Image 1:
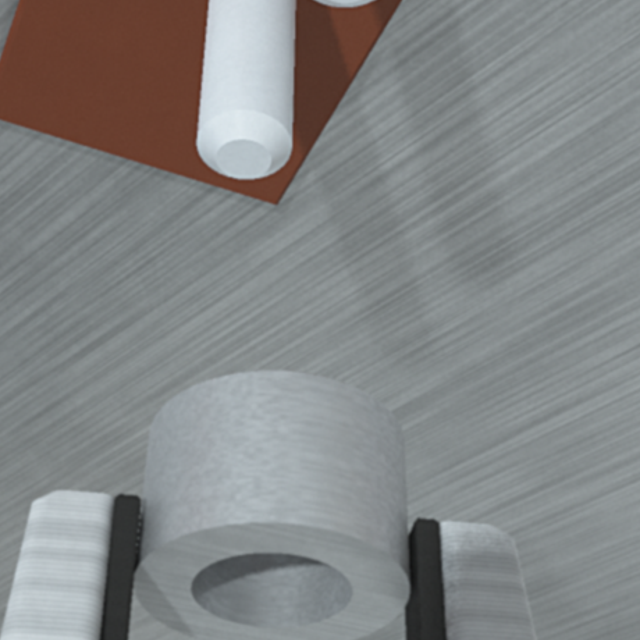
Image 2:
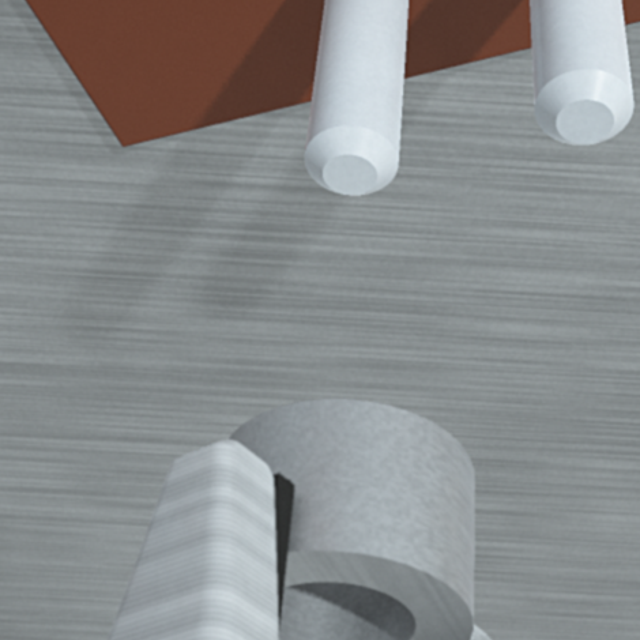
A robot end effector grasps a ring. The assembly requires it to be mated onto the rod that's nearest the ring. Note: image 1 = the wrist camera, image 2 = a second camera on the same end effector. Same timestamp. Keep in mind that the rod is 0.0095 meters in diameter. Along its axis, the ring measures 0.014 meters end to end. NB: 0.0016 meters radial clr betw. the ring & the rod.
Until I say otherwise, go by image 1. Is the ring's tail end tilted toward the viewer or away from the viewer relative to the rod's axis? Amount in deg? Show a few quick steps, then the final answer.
Leading end at (277, 443)
10 mm back along its center line: (273, 547)
If it were straight, that would be at (274, 547)
The difference has a component of 0.0 px away from the viewer
At about 6.06 px/mm, that's 0.0 / 6.06 = 0.0 mm
Its tail end leans asin(0.0 / 10) = 0° that way
=> 0°
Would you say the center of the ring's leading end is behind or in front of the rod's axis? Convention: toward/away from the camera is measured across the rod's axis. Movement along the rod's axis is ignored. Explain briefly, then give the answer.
Image 1: leading end at (277, 443), rod at (243, 159)
Image 2: leading end at (347, 473), rod at (350, 175)
Let g be the gap along the axis, d the offset away from image 1's camera, and s the offset to the right in image 1
s ≈ 4.2 mm
In image 1 it looks 23.8 mm out along the axis: 0.7 g + 0.71 d - 0.02 s = 23.8
In image 2 it looks 2.3 mm across the axis (right is positive): -0.7 d + 0.71 s = 2.3
Solving: g = 33.1 mm, d = 1.0 mm
=> behind
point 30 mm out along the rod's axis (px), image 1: (229, 406)
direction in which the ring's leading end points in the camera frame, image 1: [0.01, -0.79, 0.61]
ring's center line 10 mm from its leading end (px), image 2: (338, 577)
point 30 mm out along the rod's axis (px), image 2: (326, 418)
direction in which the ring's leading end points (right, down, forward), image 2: [0.03, -0.74, 0.67]
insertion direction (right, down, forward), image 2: [0.03, -0.74, 0.67]
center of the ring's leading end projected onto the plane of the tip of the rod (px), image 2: (369, 203)
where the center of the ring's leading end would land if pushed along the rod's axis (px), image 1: (285, 168)
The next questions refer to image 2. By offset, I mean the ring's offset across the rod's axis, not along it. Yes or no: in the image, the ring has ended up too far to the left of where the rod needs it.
No
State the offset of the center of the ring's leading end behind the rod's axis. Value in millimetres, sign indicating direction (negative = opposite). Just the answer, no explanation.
3.7
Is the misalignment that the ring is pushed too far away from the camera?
Yes
